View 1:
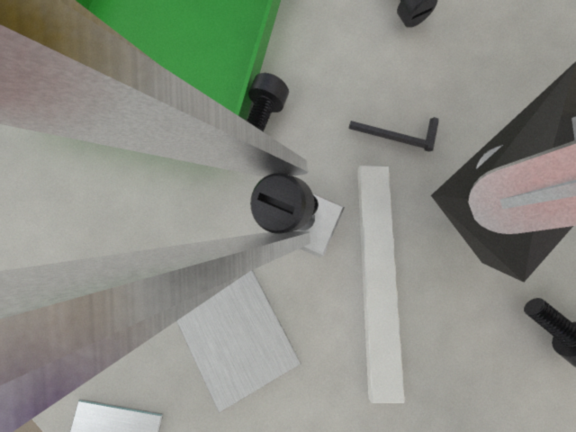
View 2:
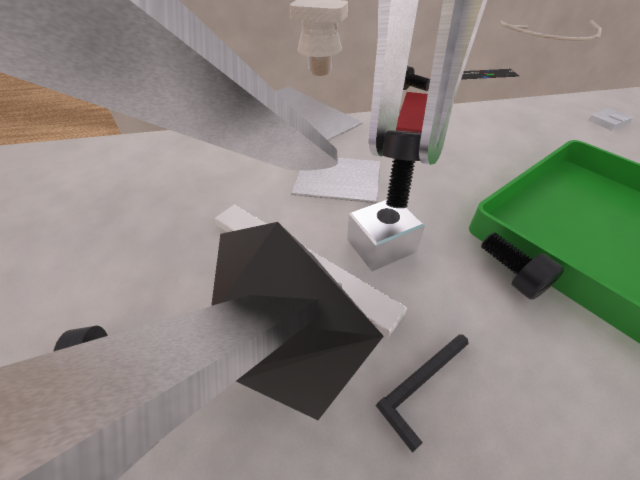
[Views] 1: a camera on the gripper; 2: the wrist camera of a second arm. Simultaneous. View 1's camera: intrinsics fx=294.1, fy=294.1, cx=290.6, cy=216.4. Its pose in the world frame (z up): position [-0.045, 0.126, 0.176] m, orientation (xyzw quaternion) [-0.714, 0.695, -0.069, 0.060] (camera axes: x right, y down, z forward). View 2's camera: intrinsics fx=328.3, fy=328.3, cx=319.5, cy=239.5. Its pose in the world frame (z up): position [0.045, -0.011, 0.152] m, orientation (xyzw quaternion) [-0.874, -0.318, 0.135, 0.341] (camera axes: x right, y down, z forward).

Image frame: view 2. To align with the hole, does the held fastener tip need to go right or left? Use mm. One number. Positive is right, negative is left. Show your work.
Leading end at [396, 205], hole at [388, 215]
Gap along the axis ≈ 11.5 mm
Pushed straight in, it lands at [393, 221]
Its miss has a component of 5.9 px right
Scale that way ≈ 1.79 px/mm
Offset = 5.9 / 1.79 = 3.3 mm
Final answer: -3.3
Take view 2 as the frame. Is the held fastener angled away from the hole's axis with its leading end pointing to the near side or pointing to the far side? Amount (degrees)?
Near side, 25°
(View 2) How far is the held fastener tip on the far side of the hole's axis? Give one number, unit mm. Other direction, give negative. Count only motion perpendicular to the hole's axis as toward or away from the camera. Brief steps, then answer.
Leading end at [396, 205], hole at [388, 215]
Gap along the axis ≈ 11.5 mm
Pushed straight in, it lands at [393, 221]
Its miss has a component of 4.1 px to the near side
Scale that way ≈ 1.19 px/mm
Offset = 4.1 / 1.19 = 3.4 mm
Final answer: -3.4
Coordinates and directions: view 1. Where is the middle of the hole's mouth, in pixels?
[302, 217]
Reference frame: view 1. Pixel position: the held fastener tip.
[307, 204]
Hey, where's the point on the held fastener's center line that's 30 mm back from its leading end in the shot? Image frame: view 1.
[283, 203]
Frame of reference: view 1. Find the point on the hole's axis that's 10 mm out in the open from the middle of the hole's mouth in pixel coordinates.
[303, 214]
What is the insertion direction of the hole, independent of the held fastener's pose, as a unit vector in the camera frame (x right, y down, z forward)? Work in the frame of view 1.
[-0.02, 0.18, 0.98]
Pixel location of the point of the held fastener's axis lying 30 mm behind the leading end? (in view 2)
[405, 148]
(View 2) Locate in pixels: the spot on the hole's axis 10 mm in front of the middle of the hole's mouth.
[390, 202]
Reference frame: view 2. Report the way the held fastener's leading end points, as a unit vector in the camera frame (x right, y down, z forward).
[-0.07, 0.92, 0.38]
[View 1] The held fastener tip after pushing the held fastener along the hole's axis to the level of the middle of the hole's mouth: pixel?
[305, 209]
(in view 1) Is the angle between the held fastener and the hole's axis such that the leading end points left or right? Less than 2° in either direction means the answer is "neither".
Right
